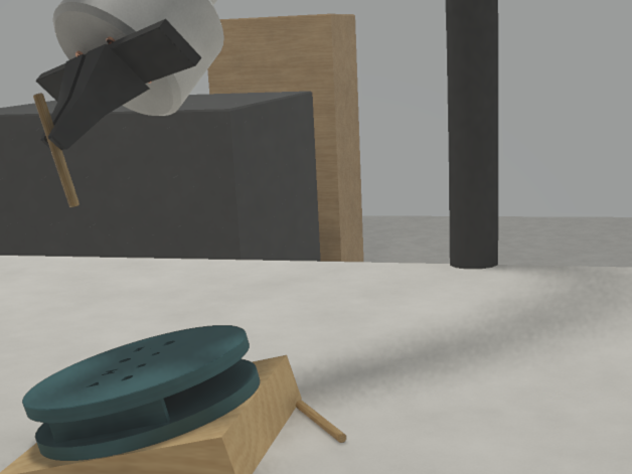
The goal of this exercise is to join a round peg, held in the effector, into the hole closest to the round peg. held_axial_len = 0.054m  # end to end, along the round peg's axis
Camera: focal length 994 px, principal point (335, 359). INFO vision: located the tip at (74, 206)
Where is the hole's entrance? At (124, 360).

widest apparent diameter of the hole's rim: 13 px
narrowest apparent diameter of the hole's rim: 3 px
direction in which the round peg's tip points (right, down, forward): [0.25, 0.93, 0.26]
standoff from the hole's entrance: 78.7 mm
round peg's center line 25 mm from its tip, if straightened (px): (57, 154)
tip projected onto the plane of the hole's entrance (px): (125, 359)
